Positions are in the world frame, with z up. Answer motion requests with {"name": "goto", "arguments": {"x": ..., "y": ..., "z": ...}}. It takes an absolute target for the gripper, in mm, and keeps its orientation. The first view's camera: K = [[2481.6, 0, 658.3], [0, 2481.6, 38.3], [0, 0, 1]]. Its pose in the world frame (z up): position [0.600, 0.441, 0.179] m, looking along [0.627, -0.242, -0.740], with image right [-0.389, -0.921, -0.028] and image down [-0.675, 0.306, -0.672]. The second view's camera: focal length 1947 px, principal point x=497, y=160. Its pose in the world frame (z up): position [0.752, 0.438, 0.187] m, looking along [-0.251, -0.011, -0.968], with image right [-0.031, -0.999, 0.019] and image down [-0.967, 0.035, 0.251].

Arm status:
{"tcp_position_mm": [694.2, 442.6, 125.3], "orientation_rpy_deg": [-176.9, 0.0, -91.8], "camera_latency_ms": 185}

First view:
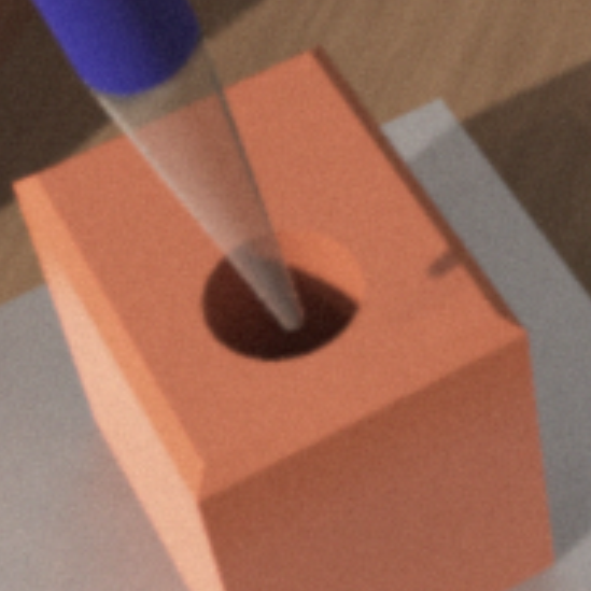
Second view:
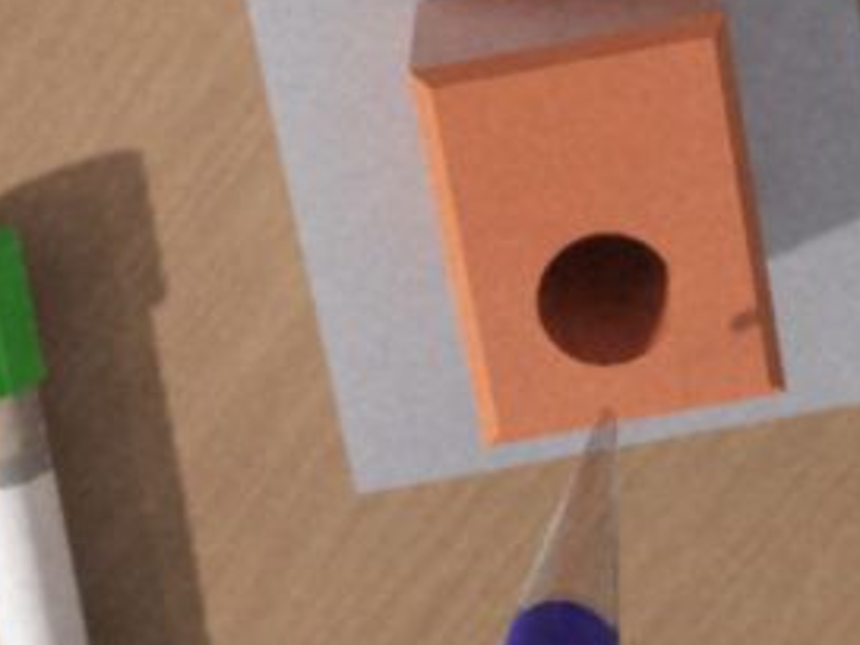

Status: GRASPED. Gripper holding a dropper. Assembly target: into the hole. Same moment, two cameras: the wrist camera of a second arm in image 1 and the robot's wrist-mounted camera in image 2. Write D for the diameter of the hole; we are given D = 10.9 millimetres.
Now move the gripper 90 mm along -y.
{"name": "goto", "arguments": {"x": 694.2, "y": 352.6, "z": 125.3}}
